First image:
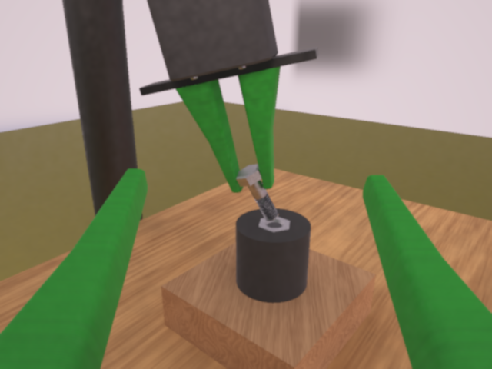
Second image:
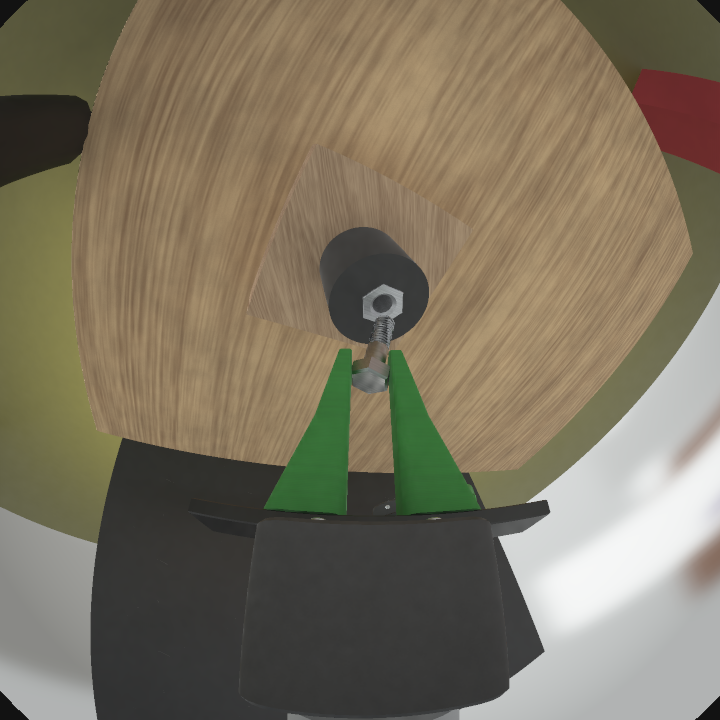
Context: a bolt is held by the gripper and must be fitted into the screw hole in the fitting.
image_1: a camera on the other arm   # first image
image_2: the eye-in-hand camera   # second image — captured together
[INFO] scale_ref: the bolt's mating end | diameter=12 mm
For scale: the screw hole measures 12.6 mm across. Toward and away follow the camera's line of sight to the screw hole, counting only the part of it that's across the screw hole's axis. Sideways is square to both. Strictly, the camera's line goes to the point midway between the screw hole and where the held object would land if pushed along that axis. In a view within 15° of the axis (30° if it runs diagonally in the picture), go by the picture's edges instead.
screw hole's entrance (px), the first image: [274, 223]
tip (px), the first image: [272, 217]
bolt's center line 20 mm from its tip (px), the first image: [261, 197]
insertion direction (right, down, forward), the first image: [0.00, 0.93, 0.36]
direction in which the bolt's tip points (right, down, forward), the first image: [0.45, 0.81, 0.38]
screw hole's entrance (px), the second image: [383, 305]
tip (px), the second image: [385, 322]
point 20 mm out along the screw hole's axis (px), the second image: [393, 323]
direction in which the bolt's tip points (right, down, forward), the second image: [0.23, -0.74, 0.64]
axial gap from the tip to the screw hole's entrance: 8.8 mm
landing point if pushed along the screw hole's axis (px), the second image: [381, 314]
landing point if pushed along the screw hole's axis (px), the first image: [272, 226]
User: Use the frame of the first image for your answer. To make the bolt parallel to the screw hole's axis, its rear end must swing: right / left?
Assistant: right
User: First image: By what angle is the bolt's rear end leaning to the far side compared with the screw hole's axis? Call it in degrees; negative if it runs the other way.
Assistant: -6
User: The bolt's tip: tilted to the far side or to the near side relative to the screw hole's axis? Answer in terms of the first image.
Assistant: far side
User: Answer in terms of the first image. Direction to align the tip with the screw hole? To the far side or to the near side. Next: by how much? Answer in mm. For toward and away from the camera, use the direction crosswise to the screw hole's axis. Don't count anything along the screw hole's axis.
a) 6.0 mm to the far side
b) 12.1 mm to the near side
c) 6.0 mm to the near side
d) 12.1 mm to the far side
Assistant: a
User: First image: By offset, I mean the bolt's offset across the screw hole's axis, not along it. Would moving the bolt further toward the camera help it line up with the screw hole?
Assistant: No
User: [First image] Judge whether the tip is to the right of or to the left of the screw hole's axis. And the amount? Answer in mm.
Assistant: left, 2.0 mm
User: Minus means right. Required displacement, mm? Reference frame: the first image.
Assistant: -2.0 mm
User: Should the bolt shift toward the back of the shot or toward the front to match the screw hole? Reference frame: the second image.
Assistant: Toward the front
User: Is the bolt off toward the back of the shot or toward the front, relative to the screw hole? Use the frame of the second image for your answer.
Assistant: Toward the back
